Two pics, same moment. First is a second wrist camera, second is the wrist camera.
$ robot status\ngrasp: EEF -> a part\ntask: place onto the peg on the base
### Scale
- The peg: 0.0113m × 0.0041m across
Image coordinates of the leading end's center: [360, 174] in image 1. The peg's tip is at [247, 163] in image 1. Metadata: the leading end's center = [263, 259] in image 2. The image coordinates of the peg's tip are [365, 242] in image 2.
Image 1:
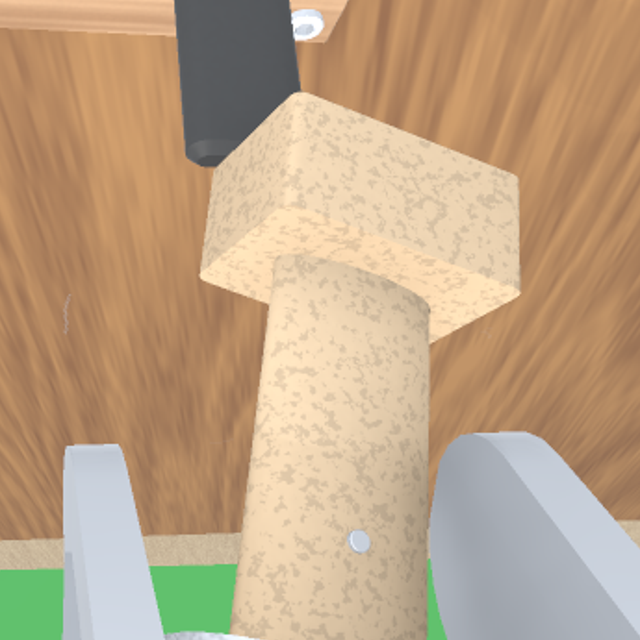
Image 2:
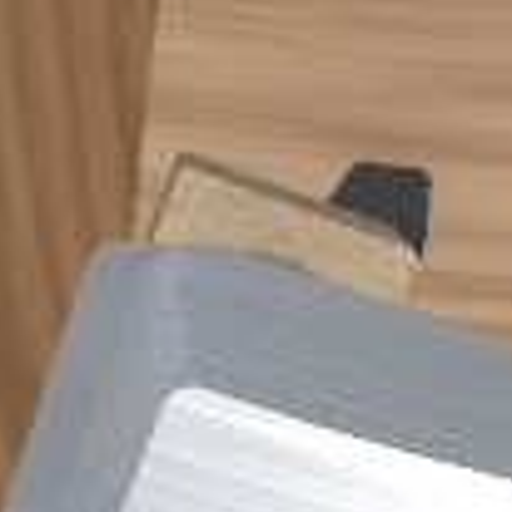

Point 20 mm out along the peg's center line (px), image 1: [268, 364]
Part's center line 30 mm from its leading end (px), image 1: [339, 490]
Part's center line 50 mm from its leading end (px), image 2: [320, 420]
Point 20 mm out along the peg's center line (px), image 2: [352, 276]
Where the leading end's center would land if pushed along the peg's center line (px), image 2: [266, 255]
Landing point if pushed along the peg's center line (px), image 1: [356, 152]
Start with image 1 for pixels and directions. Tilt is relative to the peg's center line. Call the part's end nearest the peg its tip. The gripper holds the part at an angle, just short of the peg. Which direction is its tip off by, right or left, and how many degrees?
Right, 10 degrees
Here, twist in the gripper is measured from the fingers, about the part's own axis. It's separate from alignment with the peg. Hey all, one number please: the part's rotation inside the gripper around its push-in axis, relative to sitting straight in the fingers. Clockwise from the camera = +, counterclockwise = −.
20°
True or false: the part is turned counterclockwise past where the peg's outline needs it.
False
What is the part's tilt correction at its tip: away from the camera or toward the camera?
The tip needs 6° toward the camera.
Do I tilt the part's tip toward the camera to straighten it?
Yes.
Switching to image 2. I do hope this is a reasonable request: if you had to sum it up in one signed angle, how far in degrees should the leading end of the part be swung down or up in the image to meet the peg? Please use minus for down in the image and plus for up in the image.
-3°
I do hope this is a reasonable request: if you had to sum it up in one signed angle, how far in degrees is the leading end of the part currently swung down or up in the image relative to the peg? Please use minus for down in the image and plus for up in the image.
+3°
